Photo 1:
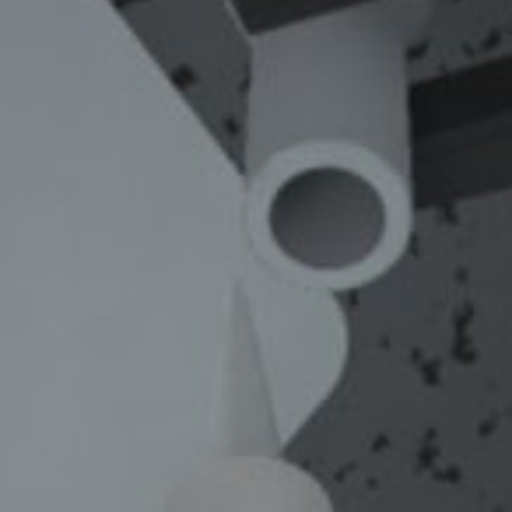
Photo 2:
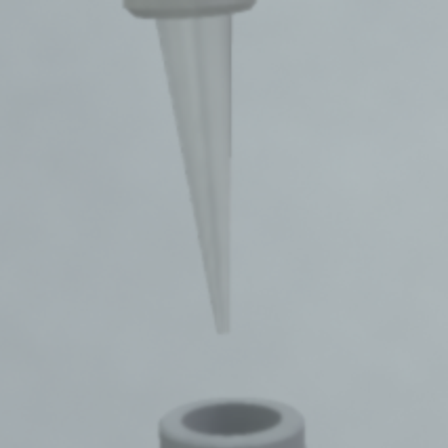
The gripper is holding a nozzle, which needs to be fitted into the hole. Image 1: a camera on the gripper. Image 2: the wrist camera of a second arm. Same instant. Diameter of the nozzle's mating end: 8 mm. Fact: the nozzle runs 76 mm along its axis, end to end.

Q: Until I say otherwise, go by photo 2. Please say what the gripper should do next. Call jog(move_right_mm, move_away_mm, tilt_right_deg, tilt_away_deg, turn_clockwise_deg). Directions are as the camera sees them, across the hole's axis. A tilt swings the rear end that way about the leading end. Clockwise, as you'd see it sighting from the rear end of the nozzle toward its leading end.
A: jog(0.5, -9.0, 3, 3, 0)
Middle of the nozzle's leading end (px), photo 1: (236, 287)
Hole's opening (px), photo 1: (327, 219)
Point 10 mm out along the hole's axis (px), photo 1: (327, 274)
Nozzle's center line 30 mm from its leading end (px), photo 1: (246, 486)
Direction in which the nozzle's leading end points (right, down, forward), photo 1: [-0.09, -0.68, 0.73]
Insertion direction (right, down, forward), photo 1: [-0.03, -0.65, 0.76]
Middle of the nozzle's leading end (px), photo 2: (223, 331)
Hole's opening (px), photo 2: (231, 418)
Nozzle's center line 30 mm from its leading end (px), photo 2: (196, 51)
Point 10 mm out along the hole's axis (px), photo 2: (228, 330)
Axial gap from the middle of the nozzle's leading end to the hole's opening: 7 mm
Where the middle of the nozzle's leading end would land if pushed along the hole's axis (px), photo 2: (226, 394)
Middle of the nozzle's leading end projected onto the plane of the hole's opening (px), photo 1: (239, 246)
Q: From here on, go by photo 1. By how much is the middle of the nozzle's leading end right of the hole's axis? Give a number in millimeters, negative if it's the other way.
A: -8
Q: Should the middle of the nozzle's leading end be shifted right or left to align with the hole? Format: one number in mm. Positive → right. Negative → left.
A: +8
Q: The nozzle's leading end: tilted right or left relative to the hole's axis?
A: Left
